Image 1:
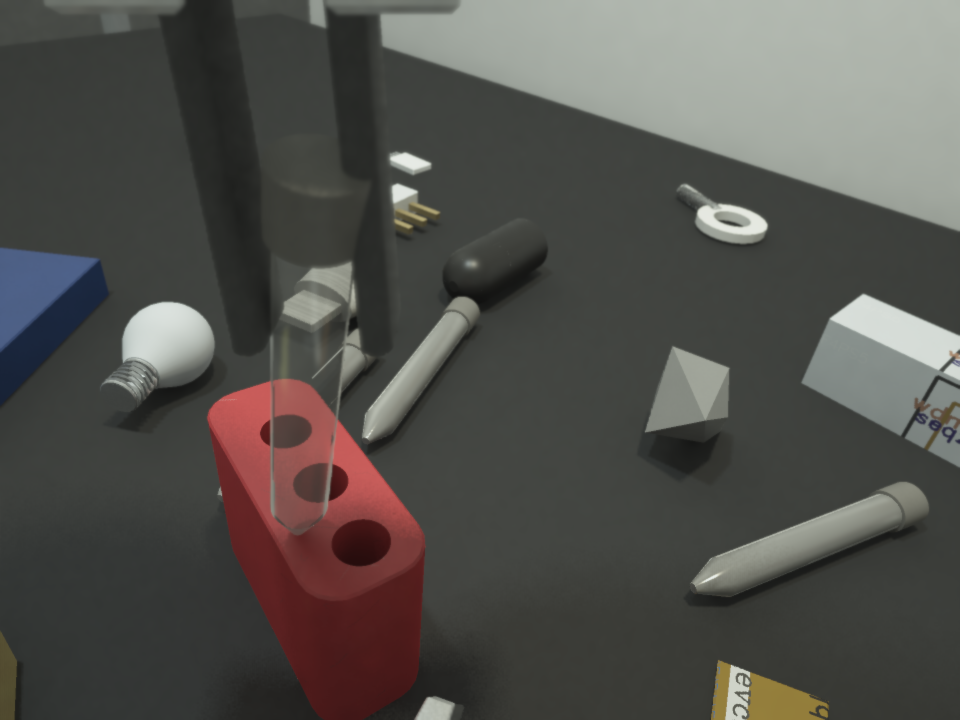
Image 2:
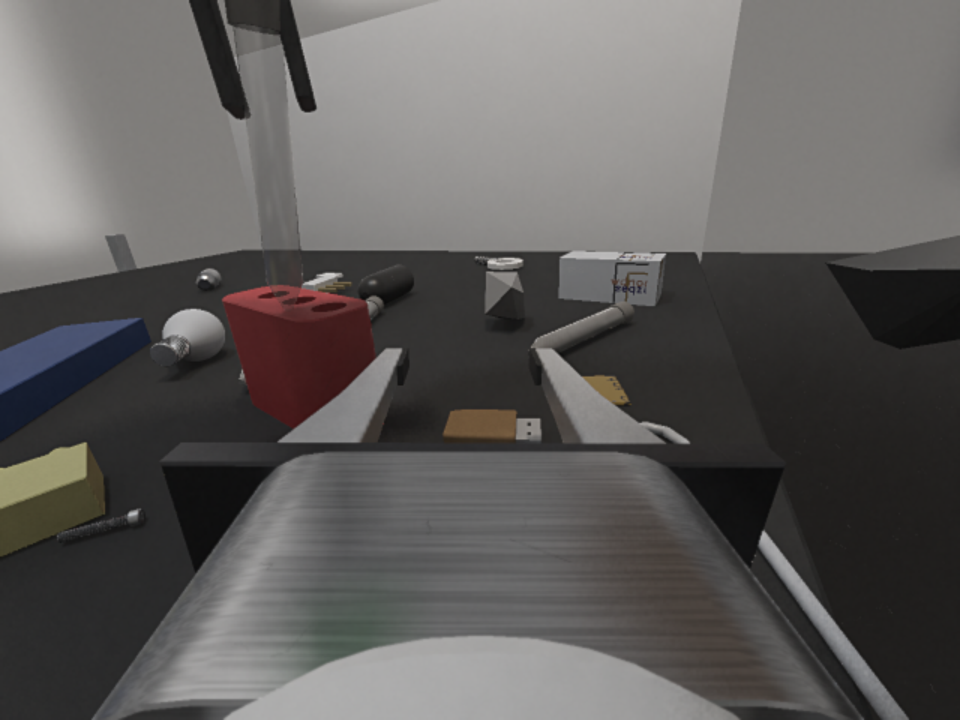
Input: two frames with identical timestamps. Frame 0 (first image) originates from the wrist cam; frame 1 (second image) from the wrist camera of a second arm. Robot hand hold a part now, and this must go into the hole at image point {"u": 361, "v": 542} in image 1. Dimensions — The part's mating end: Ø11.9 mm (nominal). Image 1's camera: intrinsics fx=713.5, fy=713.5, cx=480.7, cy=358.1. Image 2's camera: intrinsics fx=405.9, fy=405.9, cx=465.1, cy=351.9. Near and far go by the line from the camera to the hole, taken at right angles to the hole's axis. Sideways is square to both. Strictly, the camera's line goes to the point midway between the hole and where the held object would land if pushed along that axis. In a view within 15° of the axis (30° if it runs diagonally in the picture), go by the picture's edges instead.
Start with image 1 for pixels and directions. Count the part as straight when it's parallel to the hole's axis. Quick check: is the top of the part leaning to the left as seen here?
No.
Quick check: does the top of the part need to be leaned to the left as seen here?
Yes.
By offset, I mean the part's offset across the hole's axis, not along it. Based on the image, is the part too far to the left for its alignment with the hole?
Yes
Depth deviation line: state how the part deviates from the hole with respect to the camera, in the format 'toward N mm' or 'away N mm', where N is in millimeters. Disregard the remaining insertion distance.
away 5.3 mm
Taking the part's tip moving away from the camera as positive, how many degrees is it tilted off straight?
11°
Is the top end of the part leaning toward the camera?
Yes
